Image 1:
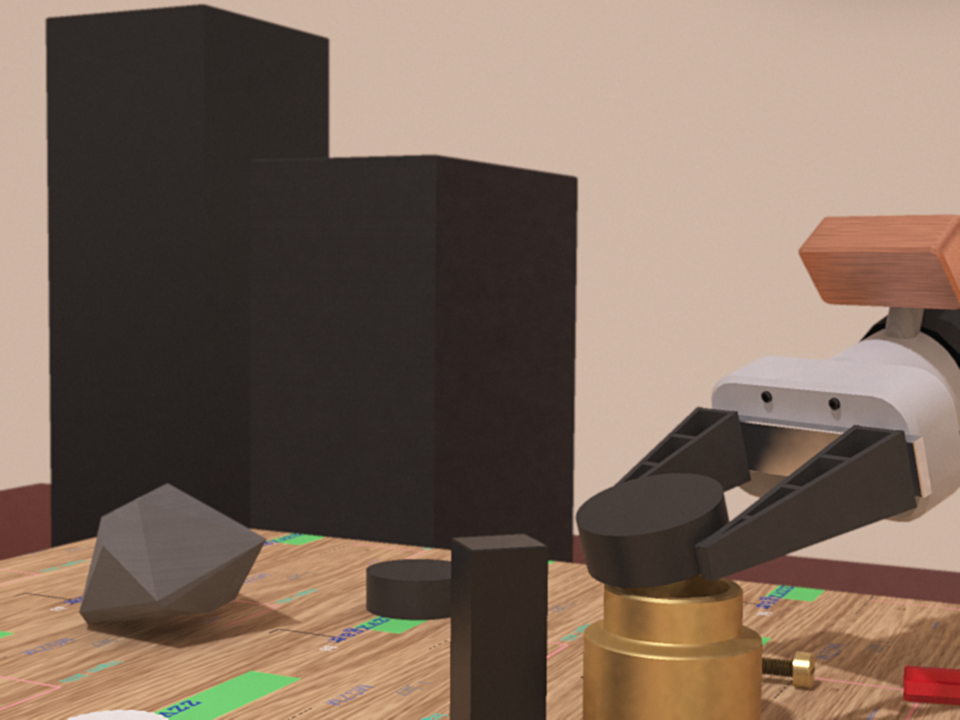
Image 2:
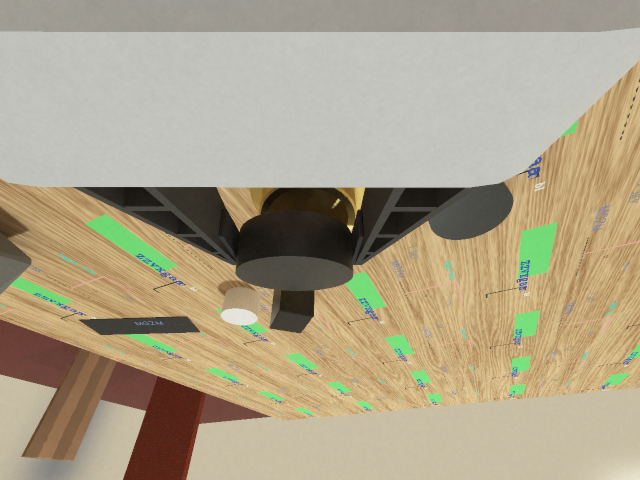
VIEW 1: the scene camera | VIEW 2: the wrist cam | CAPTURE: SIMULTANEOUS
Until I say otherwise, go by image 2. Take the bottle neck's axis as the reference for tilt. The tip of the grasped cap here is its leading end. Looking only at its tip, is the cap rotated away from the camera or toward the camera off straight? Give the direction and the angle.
Toward the camera, 17.7°
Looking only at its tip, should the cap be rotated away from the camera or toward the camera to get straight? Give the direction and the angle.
Away from the camera, 17.7°
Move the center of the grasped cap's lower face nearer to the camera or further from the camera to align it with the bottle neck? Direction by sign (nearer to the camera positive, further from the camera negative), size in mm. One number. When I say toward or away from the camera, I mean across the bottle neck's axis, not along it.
1.9
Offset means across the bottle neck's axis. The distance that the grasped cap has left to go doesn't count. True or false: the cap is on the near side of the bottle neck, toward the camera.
False
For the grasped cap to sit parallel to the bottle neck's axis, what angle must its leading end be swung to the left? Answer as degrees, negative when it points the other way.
-1.5
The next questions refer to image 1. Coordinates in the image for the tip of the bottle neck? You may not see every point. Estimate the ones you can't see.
(673, 584)
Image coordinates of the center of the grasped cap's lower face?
(659, 553)
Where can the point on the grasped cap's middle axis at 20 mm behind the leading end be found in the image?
(649, 504)
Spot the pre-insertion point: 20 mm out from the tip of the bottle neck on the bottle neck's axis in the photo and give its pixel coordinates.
(674, 530)
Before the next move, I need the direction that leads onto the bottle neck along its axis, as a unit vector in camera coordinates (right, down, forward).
[-0.01, 1.00, 0.07]
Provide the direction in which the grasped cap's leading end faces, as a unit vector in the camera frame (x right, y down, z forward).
[0.23, 0.94, 0.26]
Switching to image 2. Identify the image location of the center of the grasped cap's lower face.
(296, 237)
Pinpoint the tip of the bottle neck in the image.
(308, 219)
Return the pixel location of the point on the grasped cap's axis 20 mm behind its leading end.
(295, 275)
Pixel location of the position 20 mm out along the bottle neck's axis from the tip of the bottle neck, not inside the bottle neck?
(307, 249)
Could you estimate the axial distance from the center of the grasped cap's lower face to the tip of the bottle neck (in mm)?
10.7 mm
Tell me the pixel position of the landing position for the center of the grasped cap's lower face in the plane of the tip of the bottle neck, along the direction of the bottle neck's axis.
(297, 221)
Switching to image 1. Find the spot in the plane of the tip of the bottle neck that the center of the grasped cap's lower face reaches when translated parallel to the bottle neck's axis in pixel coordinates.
(659, 582)
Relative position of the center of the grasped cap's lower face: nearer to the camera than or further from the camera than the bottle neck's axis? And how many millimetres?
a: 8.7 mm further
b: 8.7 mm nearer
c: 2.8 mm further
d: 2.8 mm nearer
c
